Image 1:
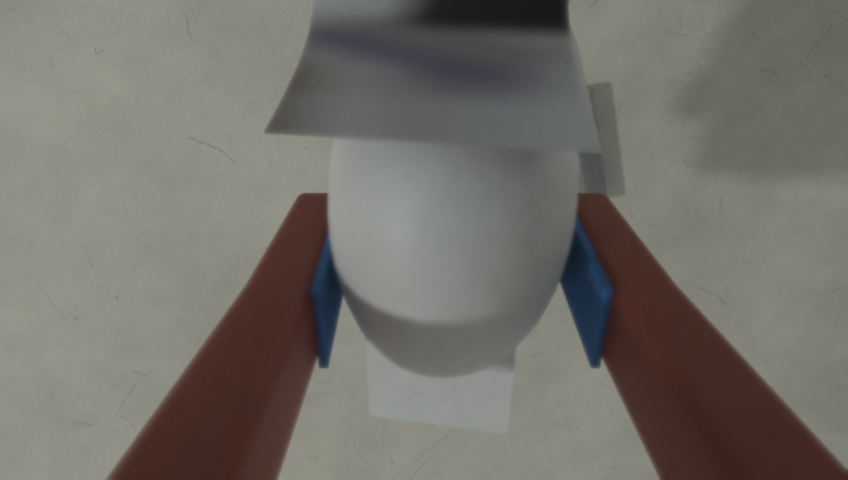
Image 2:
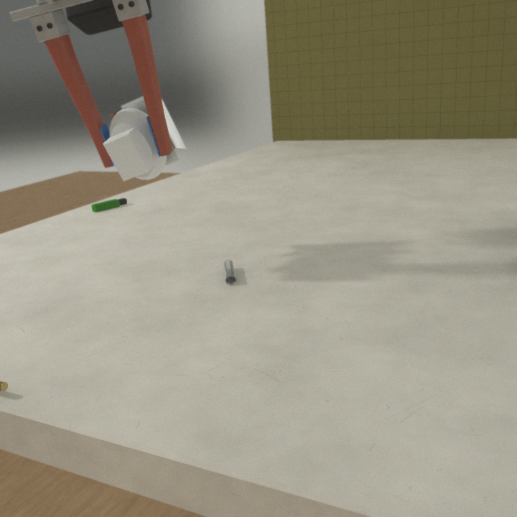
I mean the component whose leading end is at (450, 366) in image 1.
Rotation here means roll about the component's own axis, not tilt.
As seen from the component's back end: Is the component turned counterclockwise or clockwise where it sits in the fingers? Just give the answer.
clockwise
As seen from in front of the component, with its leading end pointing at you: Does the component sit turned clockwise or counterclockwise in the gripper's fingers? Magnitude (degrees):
10.1° counterclockwise
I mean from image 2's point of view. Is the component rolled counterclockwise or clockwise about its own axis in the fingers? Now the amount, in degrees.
10.1° counterclockwise
